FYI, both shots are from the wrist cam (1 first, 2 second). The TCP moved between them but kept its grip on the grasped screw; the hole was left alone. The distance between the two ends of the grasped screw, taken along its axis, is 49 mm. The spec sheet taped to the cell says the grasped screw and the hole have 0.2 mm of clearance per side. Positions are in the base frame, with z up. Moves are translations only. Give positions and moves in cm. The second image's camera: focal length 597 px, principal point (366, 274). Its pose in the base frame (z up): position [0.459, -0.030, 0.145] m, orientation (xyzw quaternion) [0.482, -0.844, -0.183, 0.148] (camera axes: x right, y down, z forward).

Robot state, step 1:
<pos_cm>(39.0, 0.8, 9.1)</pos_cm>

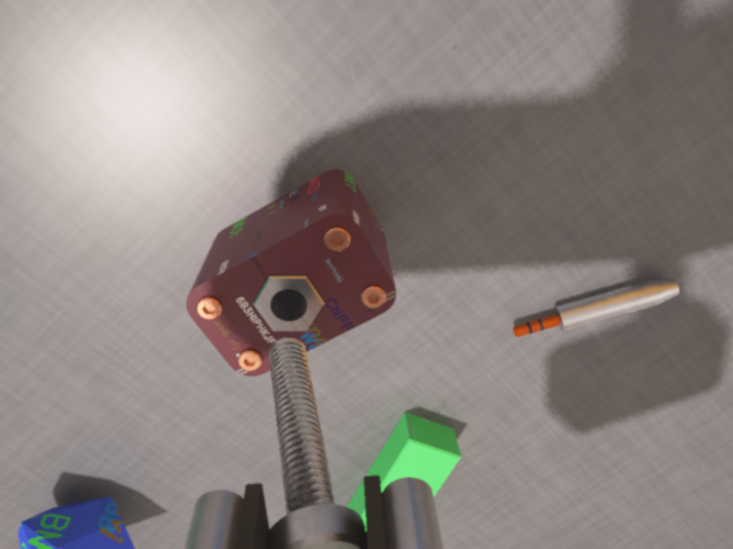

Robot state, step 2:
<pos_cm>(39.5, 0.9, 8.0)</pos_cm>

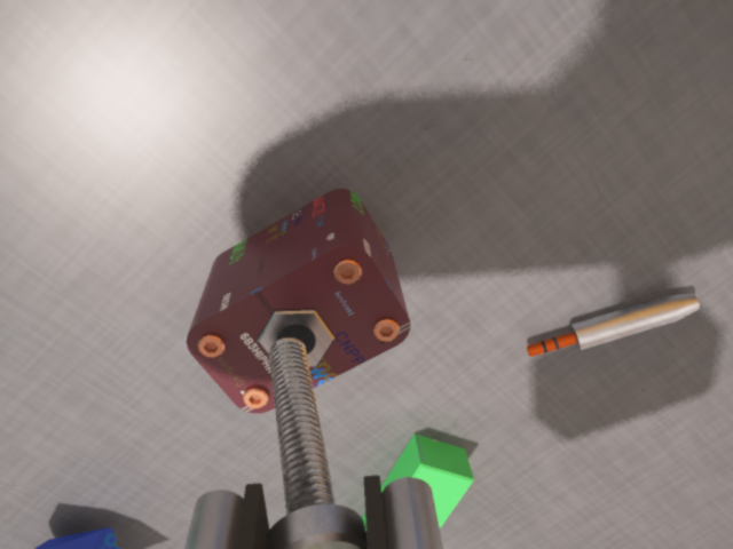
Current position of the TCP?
(39.5, 0.9, 8.0)
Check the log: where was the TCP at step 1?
(39.0, 0.8, 9.1)
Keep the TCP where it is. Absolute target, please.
(39.5, 0.9, 8.0)
